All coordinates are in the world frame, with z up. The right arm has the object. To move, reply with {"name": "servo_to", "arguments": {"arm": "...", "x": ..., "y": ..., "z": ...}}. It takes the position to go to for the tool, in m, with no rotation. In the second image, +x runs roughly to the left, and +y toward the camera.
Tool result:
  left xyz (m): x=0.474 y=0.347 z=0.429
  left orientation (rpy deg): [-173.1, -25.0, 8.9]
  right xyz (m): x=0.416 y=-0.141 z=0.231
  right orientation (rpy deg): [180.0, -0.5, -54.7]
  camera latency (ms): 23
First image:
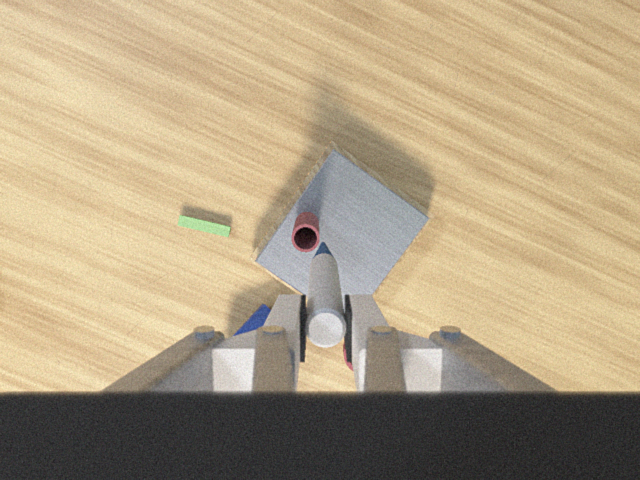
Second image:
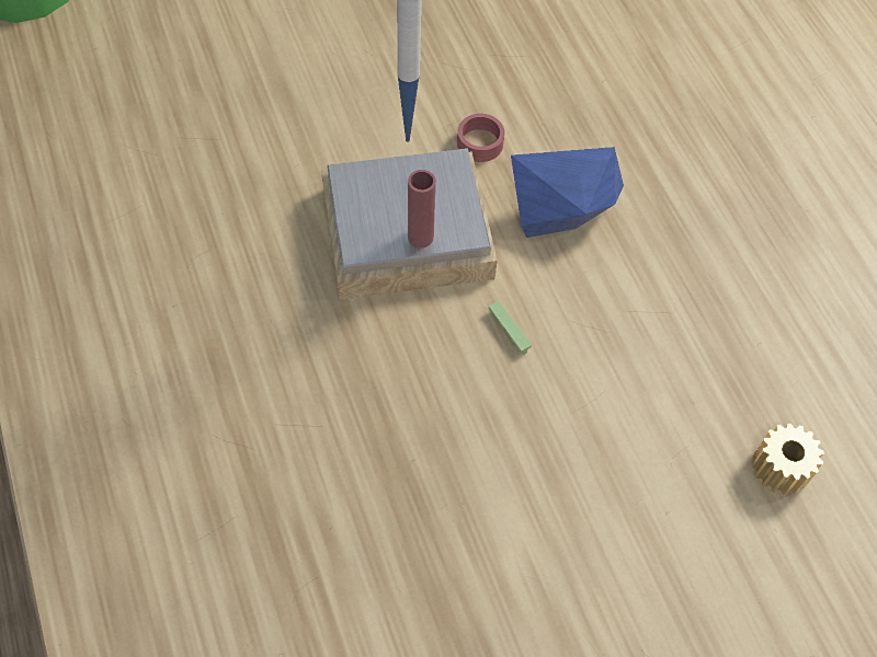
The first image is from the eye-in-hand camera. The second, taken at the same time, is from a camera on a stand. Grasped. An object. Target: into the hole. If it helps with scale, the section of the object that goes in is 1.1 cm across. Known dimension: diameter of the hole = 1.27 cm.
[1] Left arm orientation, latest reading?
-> [-173.1, -25.0, 8.9]

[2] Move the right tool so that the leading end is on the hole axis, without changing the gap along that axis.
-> {"name": "servo_to", "arguments": {"arm": "right", "x": 0.409, "y": -0.135, "z": 0.231}}

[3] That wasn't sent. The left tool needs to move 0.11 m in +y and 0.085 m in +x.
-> {"name": "servo_to", "arguments": {"arm": "left", "x": 0.559, "y": 0.457, "z": 0.429}}
